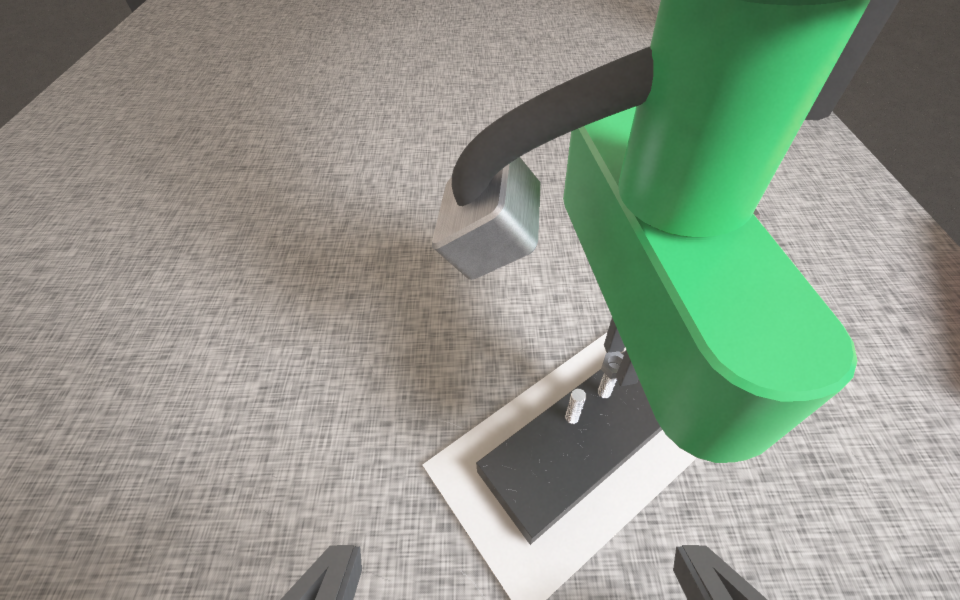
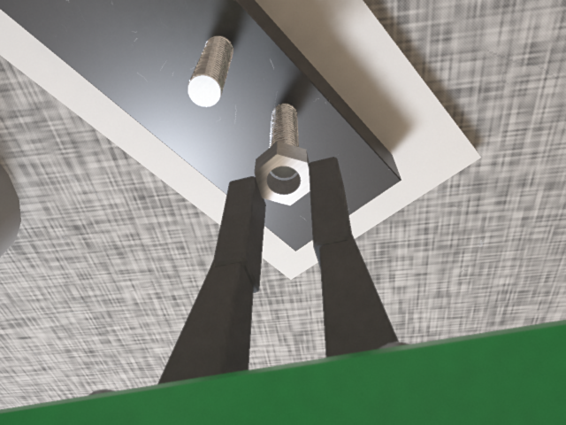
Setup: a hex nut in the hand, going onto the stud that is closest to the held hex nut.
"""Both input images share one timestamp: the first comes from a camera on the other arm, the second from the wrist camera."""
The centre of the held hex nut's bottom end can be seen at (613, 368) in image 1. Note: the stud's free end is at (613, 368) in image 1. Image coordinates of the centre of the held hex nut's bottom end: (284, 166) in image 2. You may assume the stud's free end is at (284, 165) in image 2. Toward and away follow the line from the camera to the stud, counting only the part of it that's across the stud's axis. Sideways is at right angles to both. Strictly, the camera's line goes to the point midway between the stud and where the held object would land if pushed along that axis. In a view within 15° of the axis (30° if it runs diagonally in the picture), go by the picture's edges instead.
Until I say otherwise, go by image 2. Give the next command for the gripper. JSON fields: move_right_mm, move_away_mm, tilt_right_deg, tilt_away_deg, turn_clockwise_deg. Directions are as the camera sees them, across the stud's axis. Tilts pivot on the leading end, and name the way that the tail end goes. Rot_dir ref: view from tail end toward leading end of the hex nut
{"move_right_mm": 0.0, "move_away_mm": 0.1, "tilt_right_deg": 1, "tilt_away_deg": 1, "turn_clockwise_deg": 0}
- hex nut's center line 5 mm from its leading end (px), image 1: (615, 363)
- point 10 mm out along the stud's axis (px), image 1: (617, 359)
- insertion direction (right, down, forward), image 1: [0.03, 0.62, 0.78]
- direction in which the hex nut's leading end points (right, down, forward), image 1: [0.05, 0.61, 0.79]
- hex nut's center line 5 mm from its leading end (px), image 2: (283, 176)
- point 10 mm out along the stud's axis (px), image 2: (284, 188)
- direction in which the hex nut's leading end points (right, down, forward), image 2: [0.01, -0.59, 0.80]
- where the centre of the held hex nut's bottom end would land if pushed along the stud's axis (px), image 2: (284, 165)
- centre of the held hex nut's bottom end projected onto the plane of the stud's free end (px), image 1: (613, 368)
